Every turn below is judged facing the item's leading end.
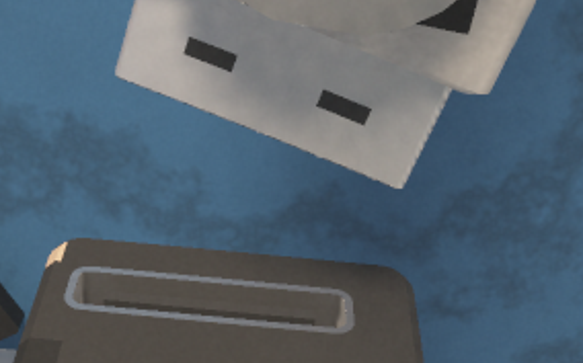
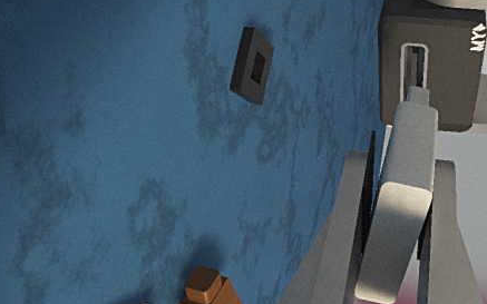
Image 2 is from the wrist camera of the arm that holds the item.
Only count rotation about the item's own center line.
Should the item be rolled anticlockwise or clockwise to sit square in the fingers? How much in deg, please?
7.3° clockwise
